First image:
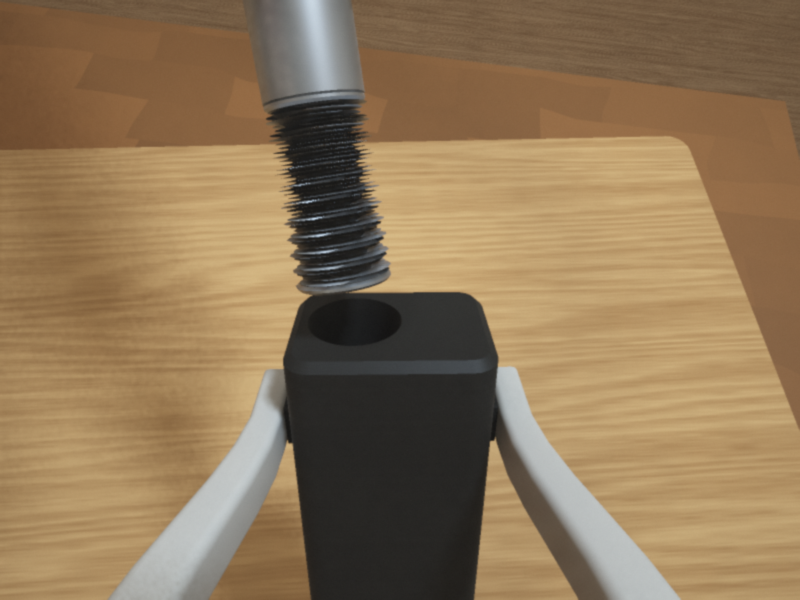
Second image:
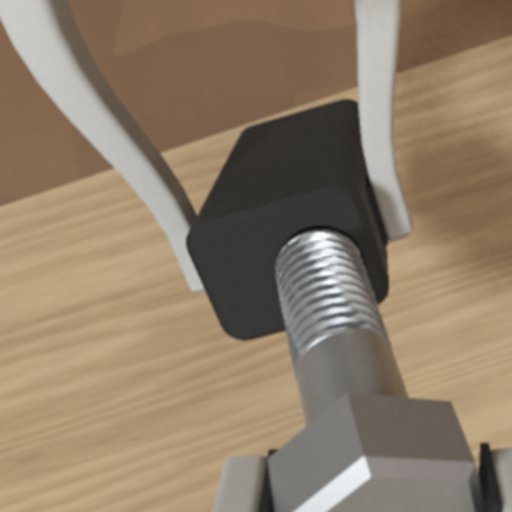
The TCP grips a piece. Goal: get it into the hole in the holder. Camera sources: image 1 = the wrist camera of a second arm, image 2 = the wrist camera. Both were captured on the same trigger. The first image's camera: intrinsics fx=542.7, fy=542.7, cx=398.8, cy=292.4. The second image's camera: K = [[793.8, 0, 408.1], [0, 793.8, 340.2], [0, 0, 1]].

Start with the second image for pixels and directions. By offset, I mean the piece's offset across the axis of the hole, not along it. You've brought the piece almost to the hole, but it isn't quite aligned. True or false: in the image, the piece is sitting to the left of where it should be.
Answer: True
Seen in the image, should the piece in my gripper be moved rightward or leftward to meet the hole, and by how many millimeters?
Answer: Rightward, 1.0 mm
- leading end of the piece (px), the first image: (345, 283)
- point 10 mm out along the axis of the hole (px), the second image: (320, 283)
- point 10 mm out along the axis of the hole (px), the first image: (353, 280)
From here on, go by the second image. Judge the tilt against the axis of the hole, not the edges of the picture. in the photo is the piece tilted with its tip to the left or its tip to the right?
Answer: left
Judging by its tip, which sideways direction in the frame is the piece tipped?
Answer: Left
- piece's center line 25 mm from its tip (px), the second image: (336, 334)
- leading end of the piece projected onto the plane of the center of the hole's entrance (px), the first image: (347, 332)
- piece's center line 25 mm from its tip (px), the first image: (324, 158)
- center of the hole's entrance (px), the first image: (354, 320)
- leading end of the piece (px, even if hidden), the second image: (317, 265)
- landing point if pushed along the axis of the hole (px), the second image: (320, 245)
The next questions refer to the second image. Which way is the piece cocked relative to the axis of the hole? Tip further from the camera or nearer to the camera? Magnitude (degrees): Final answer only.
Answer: 9° nearer
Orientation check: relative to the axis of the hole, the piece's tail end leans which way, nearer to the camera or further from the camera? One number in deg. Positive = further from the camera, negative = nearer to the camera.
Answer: 9
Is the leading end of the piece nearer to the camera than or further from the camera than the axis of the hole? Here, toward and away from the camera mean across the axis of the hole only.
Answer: nearer
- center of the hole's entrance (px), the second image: (322, 265)
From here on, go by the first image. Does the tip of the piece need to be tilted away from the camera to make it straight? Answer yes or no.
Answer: yes
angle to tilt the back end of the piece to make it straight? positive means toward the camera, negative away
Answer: +14°
